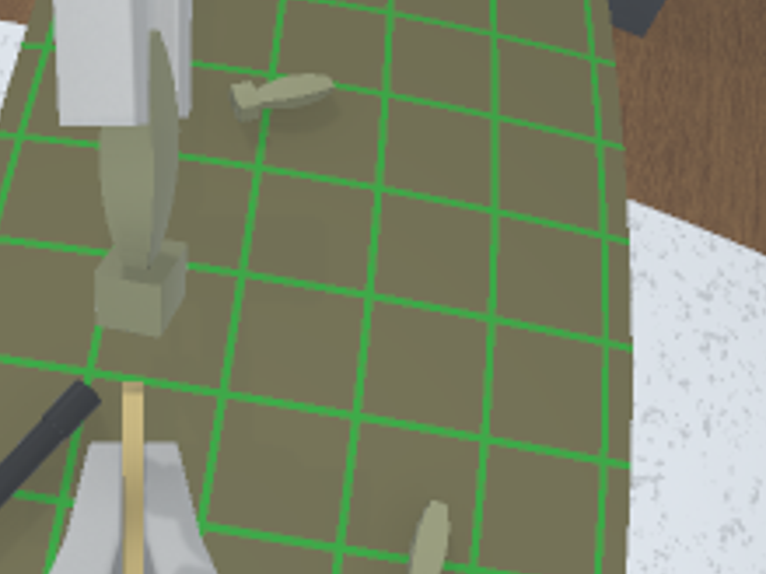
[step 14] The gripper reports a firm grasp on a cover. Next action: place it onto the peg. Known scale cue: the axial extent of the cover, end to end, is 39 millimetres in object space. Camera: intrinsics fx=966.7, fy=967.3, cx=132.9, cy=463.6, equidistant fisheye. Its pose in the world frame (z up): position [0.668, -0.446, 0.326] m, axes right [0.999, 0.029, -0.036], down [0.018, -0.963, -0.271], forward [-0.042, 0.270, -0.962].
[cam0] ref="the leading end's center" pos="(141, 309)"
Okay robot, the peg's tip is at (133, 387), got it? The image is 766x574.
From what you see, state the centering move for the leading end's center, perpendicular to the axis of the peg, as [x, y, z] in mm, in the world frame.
[-1.1, 0.1, -0.1]
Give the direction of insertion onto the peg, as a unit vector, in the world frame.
[0.00, -0.77, -0.63]
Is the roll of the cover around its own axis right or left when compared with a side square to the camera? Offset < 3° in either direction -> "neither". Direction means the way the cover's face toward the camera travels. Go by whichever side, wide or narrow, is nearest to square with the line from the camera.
left
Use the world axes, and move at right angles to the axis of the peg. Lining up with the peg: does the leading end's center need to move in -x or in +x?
-x
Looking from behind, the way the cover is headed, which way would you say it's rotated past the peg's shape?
Clockwise.
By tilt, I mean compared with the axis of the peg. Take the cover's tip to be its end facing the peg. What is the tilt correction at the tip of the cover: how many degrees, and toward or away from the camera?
19° toward the camera
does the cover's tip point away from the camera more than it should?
yes
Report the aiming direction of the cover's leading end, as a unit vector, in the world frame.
[0.00, -0.52, -0.85]
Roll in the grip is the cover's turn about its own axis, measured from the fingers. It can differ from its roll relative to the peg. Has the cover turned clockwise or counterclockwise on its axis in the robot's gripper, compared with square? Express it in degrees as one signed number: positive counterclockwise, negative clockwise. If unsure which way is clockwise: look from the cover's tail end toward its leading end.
+1
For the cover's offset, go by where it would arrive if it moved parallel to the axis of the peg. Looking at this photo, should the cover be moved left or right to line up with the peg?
It should be moved left.
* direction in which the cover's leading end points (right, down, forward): [0.01, 0.73, 0.68]
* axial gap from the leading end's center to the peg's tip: 11.3 mm
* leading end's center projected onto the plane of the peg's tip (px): (141, 388)
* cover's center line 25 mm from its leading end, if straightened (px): (142, 126)
